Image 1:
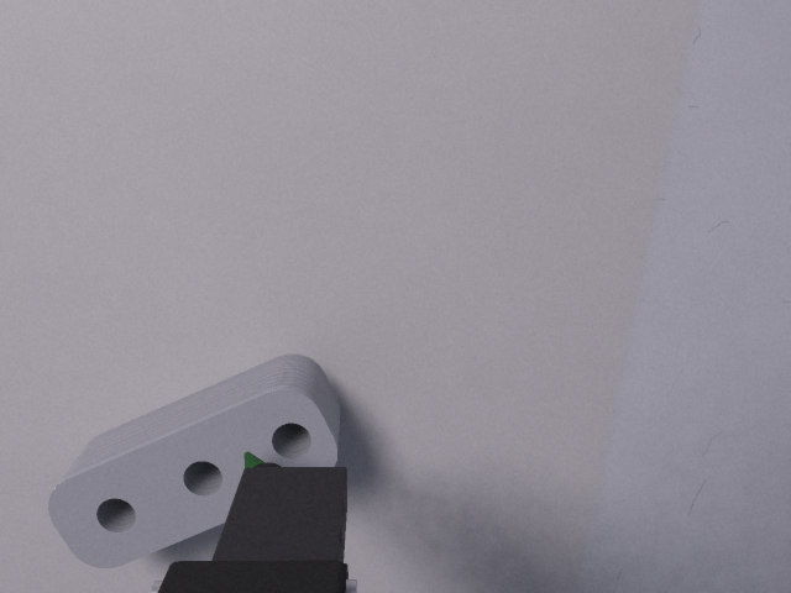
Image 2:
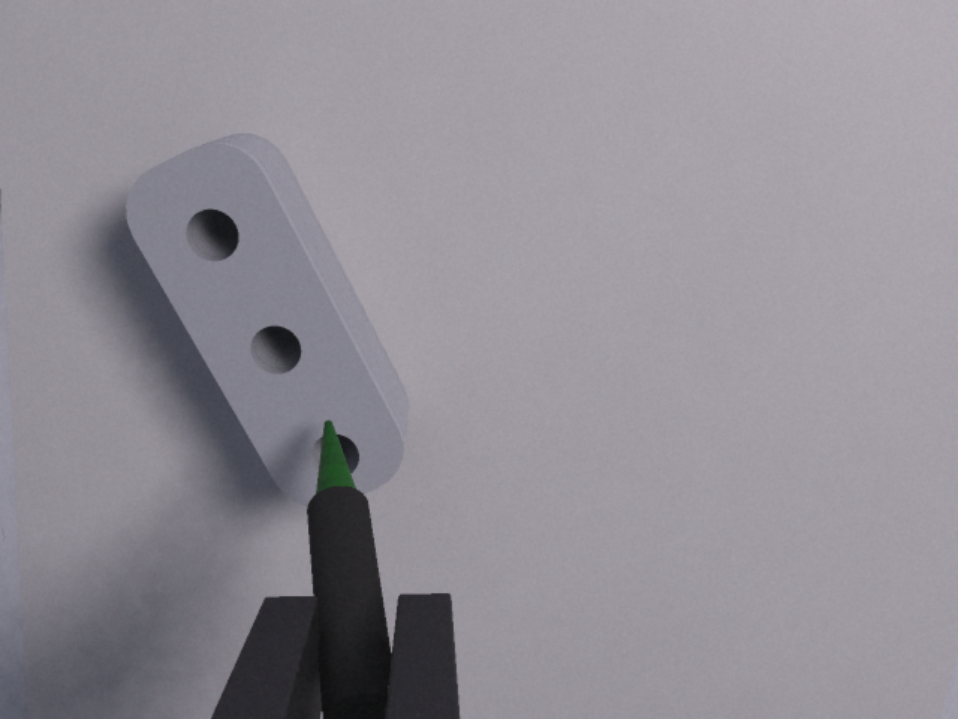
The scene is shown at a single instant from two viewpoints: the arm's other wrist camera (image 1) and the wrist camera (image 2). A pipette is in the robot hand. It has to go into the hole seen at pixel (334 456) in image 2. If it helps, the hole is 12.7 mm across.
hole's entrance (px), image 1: (291, 441)
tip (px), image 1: (247, 454)
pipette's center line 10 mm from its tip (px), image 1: (252, 464)
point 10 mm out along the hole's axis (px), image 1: (288, 455)
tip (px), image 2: (328, 423)
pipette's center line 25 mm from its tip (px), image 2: (336, 492)
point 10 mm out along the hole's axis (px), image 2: (330, 472)
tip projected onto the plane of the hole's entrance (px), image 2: (333, 410)
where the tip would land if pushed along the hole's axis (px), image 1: (251, 440)
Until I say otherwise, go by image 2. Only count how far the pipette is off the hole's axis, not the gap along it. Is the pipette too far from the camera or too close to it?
Too close to the camera, by 12 mm.
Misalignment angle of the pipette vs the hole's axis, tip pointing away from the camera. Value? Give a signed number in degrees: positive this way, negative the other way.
-14
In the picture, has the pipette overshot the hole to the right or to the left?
It has overshot to the left.
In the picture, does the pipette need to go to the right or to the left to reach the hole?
It needs to go to the right.
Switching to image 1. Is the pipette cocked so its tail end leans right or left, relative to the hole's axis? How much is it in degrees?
14° right
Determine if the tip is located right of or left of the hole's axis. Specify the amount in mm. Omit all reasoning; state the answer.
12 mm left
